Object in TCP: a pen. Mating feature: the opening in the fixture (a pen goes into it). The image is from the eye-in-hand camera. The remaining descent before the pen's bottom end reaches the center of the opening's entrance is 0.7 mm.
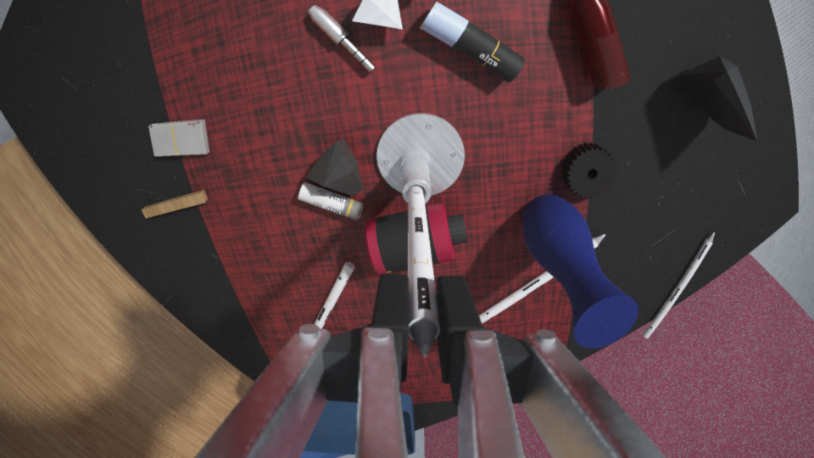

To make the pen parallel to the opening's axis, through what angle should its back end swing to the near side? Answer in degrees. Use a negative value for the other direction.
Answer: -9
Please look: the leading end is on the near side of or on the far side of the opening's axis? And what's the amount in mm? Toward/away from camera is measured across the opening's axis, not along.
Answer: Near side, 0.8 mm
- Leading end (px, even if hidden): (415, 192)
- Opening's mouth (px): (416, 193)
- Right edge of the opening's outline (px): (424, 193)
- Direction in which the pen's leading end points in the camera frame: [0.00, -0.37, 0.93]
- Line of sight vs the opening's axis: 25 degrees
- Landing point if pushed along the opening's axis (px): (415, 192)
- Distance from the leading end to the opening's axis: 1.0 mm
